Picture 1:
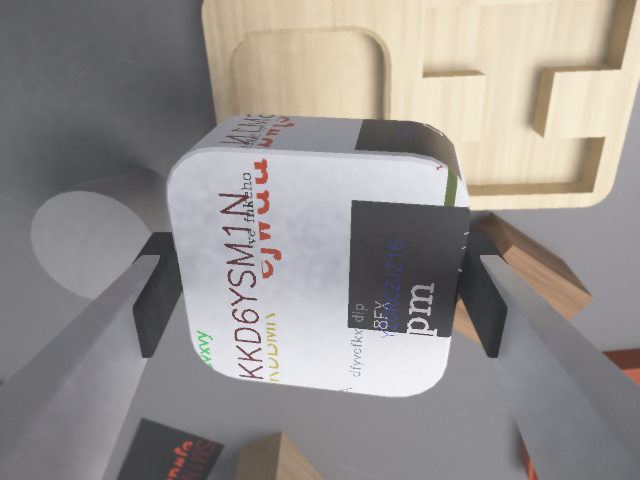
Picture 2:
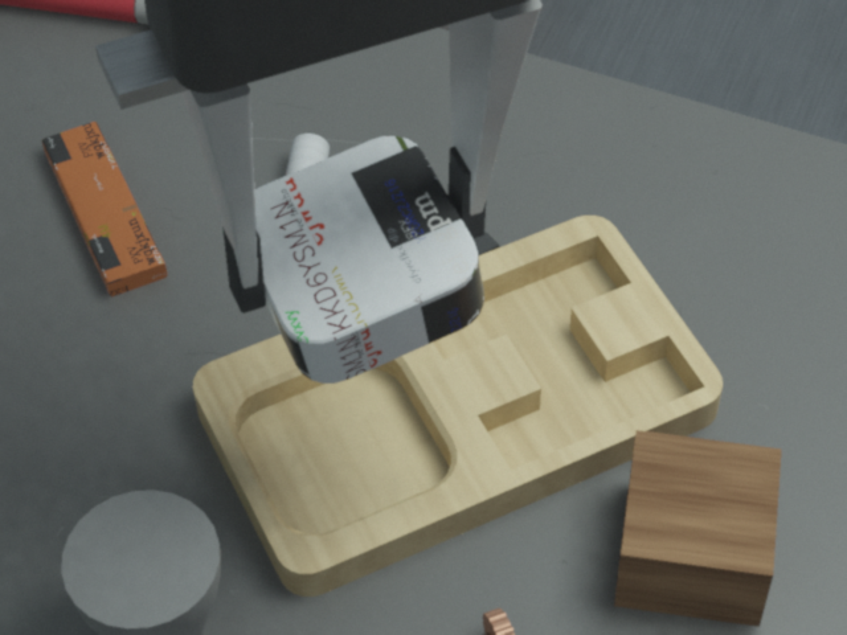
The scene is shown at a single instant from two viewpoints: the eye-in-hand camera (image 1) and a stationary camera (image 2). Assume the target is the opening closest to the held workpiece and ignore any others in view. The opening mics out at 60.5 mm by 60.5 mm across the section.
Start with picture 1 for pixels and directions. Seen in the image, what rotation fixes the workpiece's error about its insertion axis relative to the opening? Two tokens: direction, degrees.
anticlockwise 3

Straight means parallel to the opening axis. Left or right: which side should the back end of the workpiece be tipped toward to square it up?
Right

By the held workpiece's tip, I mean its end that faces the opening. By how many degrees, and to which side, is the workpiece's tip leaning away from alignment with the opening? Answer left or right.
7 degrees, right

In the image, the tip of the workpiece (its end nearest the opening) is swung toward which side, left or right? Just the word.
right

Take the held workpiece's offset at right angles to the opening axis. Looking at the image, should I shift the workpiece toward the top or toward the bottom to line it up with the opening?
Shift it toward the top of the image.

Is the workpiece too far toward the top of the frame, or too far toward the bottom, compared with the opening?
Too far toward the bottom

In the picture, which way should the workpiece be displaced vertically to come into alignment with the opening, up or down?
Up

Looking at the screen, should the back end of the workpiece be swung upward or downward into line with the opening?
upward

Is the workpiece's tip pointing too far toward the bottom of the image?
No

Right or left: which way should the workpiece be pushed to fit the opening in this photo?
It should be pushed to the left.
